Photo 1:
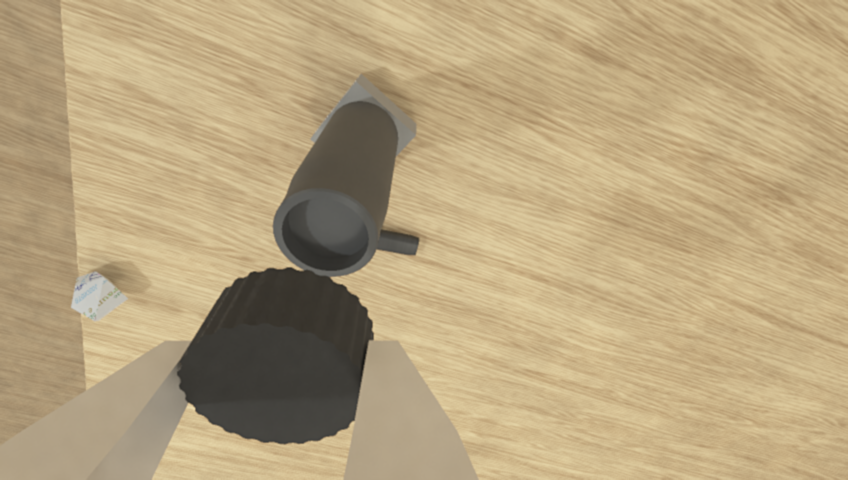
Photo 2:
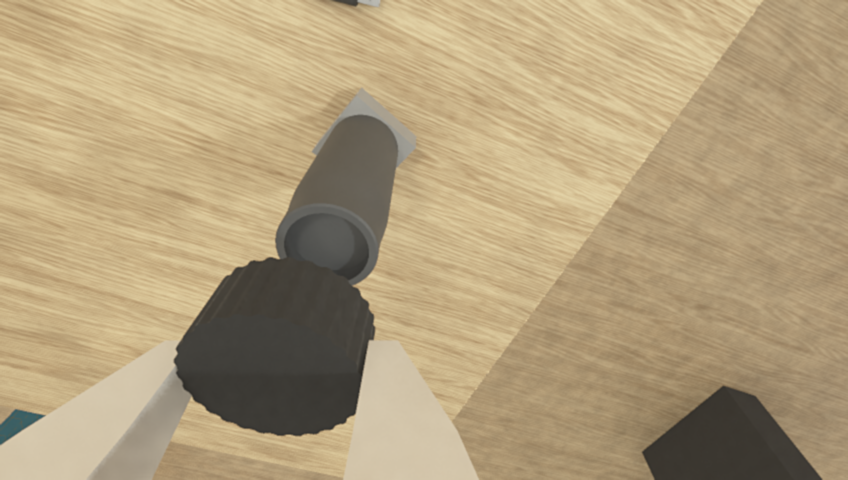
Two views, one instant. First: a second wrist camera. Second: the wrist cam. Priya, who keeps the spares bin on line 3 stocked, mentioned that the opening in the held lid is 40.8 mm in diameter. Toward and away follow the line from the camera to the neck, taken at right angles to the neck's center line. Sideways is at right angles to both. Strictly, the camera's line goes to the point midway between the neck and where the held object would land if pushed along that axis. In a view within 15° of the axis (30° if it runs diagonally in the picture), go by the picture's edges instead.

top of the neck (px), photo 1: (325, 236)
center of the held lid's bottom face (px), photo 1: (295, 330)
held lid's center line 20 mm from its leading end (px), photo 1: (276, 387)
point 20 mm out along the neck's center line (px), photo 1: (313, 268)
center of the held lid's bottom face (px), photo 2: (296, 321)
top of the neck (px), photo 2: (326, 250)
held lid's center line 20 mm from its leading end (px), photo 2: (272, 378)
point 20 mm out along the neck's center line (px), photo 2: (315, 282)
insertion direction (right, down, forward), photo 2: [0.00, -0.53, 0.85]
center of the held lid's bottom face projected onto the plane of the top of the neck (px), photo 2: (326, 240)
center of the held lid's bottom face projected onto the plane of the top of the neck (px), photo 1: (325, 246)
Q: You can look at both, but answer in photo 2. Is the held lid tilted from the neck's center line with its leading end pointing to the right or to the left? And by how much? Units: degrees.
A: right, 1°
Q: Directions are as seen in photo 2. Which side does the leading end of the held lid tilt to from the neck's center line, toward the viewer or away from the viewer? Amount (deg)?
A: toward, 2°
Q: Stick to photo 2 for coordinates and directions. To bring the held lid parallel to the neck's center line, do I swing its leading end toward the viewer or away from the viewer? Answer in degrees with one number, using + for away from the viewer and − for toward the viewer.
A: 2
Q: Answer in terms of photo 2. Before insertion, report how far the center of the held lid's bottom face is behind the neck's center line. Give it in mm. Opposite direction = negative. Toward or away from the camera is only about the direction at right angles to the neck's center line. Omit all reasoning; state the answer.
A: -4.4
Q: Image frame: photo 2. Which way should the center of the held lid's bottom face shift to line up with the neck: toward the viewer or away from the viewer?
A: away
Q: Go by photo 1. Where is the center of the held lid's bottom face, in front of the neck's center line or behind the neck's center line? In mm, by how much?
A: behind, 4.4 mm
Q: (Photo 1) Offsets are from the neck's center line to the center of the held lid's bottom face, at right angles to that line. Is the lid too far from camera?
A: Yes
